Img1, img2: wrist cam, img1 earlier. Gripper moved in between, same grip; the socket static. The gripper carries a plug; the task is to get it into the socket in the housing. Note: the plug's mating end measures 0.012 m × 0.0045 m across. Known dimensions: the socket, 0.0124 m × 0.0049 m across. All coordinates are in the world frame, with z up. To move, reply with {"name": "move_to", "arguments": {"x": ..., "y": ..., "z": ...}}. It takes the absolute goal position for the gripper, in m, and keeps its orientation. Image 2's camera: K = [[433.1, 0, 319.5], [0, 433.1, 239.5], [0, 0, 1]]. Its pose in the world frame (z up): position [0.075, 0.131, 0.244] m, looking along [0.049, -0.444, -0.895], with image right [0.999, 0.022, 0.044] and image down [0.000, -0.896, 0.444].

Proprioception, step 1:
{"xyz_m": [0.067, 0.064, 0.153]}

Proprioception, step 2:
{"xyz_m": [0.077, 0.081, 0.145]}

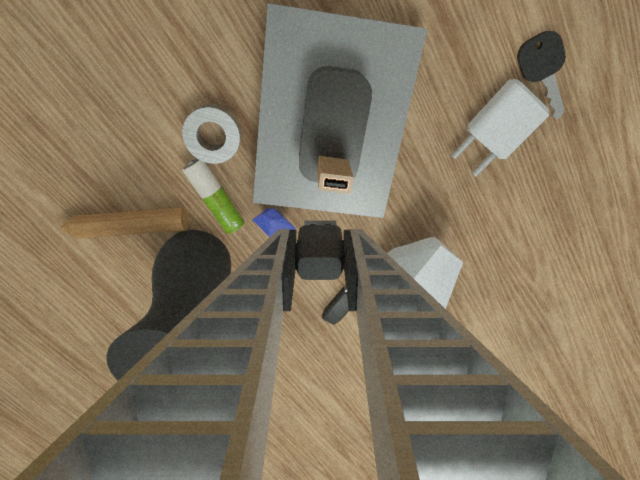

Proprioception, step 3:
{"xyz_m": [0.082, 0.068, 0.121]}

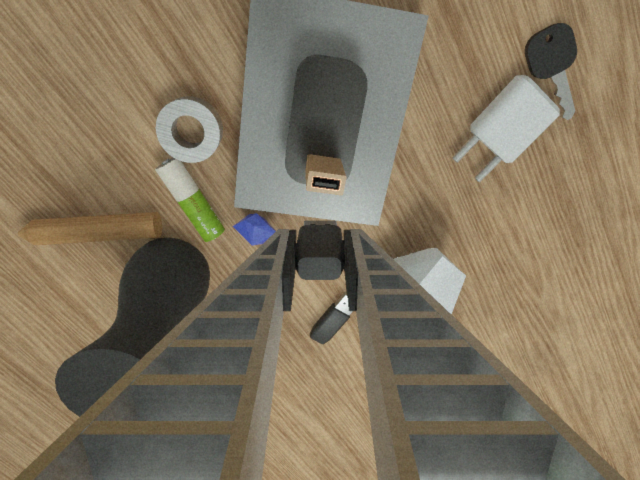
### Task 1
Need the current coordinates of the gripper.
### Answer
[0.082, 0.068, 0.121]

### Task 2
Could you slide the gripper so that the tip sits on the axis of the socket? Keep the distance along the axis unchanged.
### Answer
{"name": "move_to", "arguments": {"x": 0.086, "y": 0.072, "z": 0.121}}

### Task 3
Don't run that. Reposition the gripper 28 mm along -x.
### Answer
{"name": "move_to", "arguments": {"x": 0.054, "y": 0.068, "z": 0.121}}

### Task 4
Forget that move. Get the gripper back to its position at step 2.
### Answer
{"name": "move_to", "arguments": {"x": 0.077, "y": 0.081, "z": 0.145}}
